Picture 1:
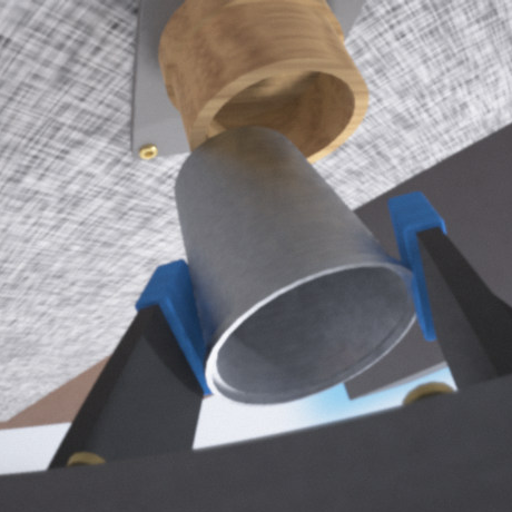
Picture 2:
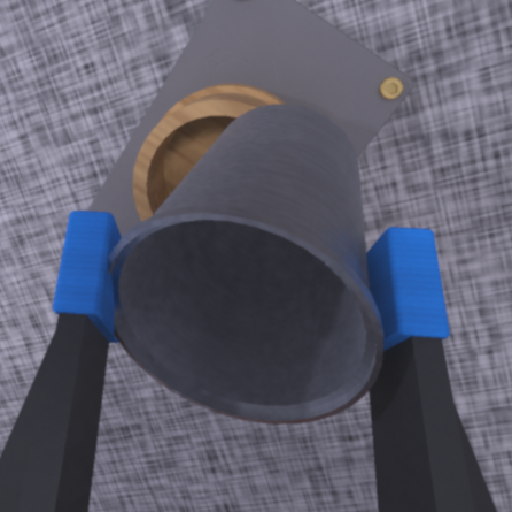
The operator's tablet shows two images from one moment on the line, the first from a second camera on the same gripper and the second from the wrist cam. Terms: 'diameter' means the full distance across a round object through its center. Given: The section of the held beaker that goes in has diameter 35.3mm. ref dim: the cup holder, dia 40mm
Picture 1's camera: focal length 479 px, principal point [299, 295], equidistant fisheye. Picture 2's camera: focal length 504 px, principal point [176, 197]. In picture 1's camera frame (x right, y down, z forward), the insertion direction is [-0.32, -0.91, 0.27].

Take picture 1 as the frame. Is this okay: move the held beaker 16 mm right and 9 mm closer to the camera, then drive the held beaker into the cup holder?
No. Swing the held beaker's tail end 6° left and 18° farther from the camera, pivoting on its tip. Then make that move, and guide it straight in.
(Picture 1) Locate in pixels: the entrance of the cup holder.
[282, 126]
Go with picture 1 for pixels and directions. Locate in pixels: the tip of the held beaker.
[239, 183]
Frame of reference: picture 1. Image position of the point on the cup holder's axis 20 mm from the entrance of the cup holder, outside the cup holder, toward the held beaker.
[308, 190]
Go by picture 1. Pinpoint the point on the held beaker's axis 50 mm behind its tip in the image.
[313, 331]
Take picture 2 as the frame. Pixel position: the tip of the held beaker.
[283, 170]
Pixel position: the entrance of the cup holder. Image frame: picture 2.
[218, 190]
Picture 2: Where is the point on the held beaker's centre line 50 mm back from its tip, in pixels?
[234, 316]
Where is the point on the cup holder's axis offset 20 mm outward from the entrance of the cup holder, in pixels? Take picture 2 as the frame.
[208, 213]
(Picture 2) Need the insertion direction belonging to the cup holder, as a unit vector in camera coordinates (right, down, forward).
[0.20, -0.28, 0.94]
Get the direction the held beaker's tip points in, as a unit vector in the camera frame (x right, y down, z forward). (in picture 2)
[0.33, -0.53, 0.78]
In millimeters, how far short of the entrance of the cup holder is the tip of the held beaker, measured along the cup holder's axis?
6 mm
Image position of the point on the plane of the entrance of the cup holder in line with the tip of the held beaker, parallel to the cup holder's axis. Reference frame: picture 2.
[283, 165]
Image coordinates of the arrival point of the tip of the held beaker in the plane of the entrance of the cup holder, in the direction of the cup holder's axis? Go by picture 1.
[233, 165]
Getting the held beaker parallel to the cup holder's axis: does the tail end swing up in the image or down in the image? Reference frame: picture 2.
Up
